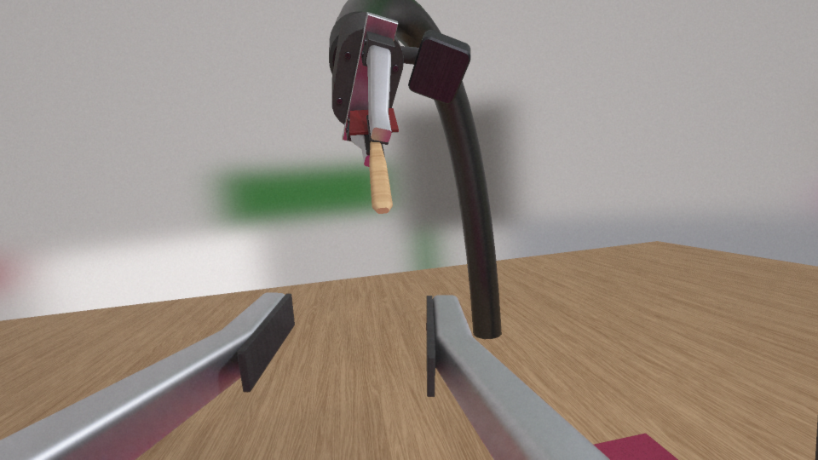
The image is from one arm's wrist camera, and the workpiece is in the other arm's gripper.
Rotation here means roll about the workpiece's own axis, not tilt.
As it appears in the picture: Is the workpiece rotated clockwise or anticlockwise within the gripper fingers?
anticlockwise

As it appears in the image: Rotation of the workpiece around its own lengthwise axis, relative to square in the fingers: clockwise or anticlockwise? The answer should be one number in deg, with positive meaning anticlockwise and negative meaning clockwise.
18

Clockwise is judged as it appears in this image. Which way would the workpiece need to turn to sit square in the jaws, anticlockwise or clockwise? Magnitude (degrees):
18° clockwise
